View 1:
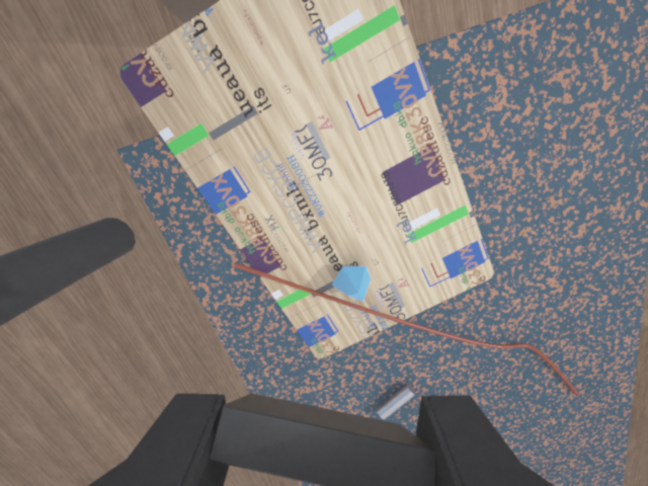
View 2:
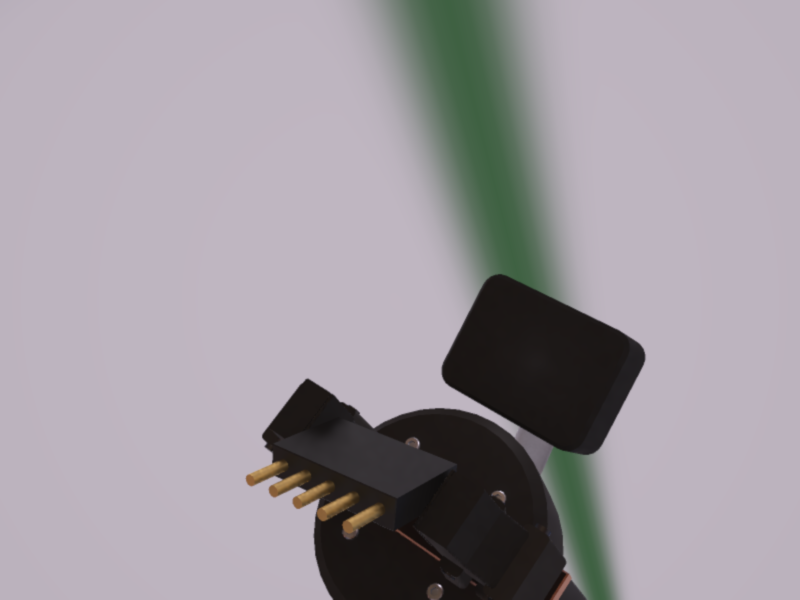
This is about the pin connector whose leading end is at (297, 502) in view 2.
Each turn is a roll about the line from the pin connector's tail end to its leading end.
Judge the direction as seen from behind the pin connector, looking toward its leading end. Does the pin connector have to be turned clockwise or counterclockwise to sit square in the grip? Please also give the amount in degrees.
Counterclockwise, 10 degrees
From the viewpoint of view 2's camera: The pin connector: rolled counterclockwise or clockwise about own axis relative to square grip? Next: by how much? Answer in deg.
Counterclockwise, 10 degrees
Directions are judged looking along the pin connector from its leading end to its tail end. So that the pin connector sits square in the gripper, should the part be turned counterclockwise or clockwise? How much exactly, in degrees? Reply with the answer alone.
Clockwise, 10 degrees
